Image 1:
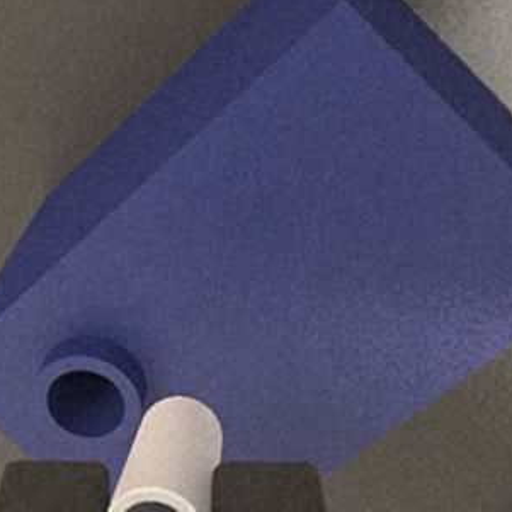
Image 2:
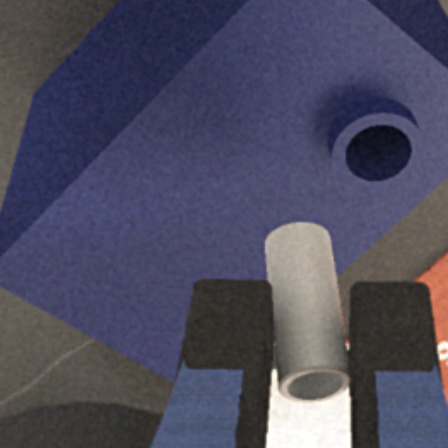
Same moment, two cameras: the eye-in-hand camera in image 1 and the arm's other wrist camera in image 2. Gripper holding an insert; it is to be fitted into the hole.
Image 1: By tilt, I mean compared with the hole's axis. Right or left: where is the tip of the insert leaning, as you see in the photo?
right
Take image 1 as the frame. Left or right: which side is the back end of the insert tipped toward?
Left
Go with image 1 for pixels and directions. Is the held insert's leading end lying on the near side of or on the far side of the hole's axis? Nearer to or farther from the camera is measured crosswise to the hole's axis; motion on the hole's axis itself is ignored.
near side
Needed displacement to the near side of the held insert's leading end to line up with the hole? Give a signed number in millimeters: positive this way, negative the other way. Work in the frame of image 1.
-6
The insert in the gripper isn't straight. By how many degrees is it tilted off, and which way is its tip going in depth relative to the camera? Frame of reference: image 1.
15°, tip away from the camera
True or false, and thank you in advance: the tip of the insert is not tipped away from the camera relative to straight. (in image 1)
False
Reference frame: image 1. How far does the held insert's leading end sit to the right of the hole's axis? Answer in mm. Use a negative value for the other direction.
9
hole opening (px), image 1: x=85, y=404
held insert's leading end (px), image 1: x=180, y=437
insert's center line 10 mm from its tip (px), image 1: x=164, y=496
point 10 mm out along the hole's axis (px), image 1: x=59, y=480
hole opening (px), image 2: x=378, y=153
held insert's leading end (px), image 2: x=297, y=242
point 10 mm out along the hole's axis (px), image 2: x=396, y=208
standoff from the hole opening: 9 mm
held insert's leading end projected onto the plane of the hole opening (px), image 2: x=289, y=192
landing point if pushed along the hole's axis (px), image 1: x=192, y=373
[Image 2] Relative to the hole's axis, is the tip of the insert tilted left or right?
right
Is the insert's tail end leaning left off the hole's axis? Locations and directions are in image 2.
yes
